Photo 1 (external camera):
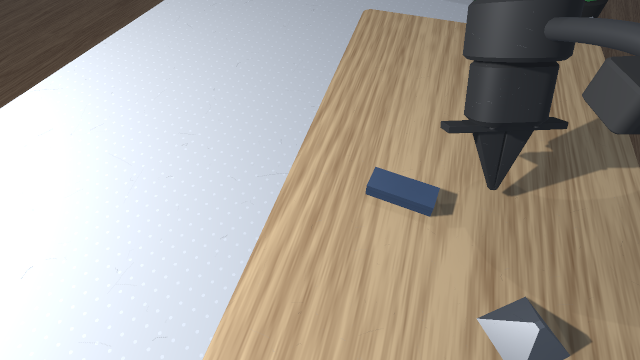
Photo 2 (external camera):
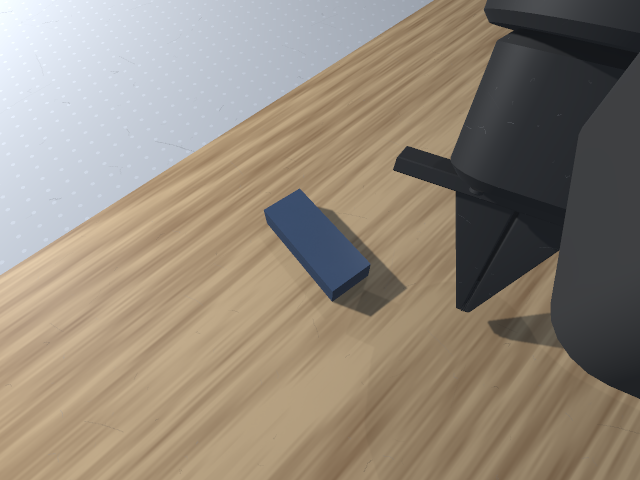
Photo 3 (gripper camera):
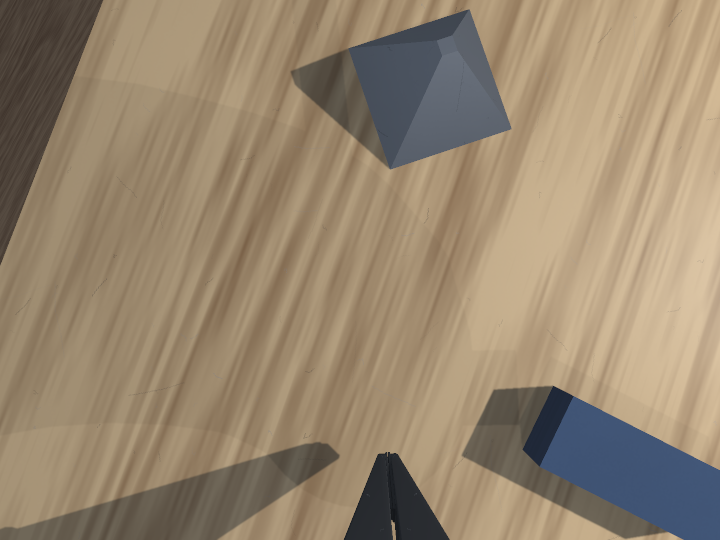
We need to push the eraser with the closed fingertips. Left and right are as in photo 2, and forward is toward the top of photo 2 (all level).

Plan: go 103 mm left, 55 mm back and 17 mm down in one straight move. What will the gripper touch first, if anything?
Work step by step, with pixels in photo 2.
Path of the gripper's tip: (462, 307) to (231, 447)
Height above the table: 11 mm to -6 mm
After 69 mm, a finger hits the table at (334, 381).
Answer: The table
